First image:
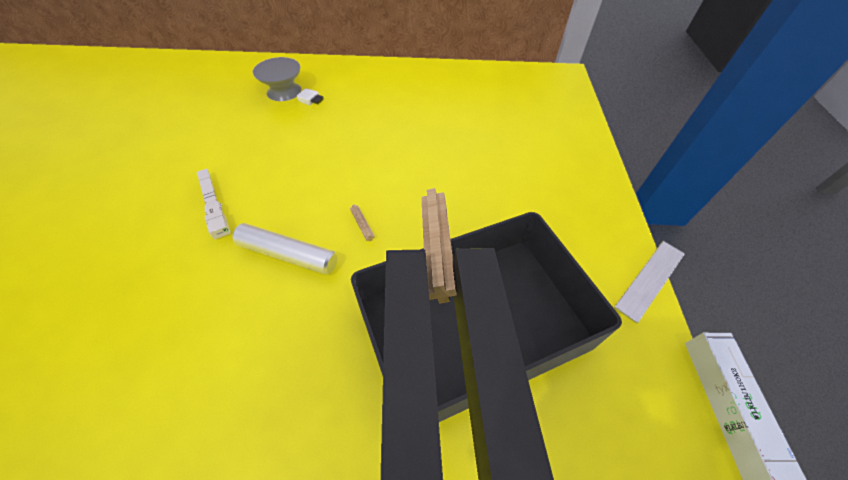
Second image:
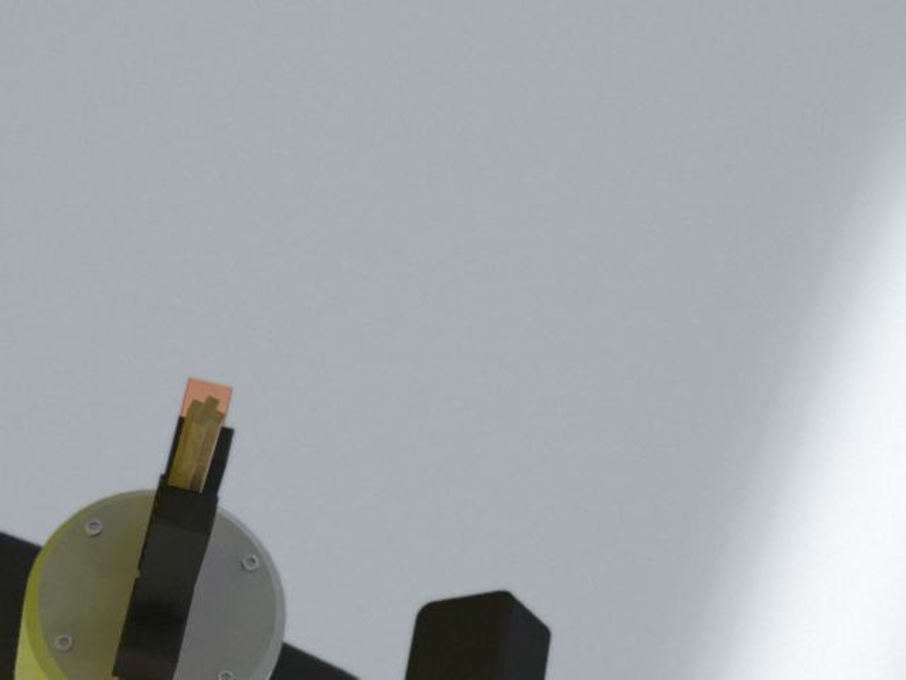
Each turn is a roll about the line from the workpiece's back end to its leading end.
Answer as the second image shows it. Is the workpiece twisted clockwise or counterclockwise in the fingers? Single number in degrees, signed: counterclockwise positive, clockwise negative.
-15

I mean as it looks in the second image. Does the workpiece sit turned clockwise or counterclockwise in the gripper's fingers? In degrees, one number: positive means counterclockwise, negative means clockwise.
-15
